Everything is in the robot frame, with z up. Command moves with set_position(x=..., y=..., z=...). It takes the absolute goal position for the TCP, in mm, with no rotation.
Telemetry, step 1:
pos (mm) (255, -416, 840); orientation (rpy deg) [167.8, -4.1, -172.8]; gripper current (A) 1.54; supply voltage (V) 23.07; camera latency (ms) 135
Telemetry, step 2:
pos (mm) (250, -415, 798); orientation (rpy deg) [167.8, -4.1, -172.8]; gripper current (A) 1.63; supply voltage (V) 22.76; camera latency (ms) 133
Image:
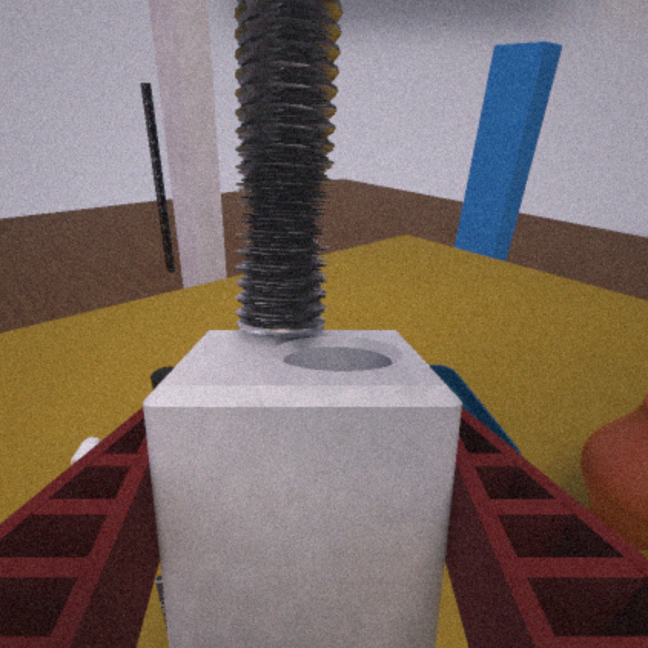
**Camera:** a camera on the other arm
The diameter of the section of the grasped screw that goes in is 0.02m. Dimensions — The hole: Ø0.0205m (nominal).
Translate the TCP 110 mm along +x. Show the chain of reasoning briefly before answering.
Now at (250, -415, 798)
Move by (110, 0, 0)
x: 250 + 110 = 360
y: -415 + 0 = -415
z: 798 + 0 = 798
=> set_position(x=360, y=-415, z=798)

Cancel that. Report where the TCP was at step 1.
(255, -416, 840)
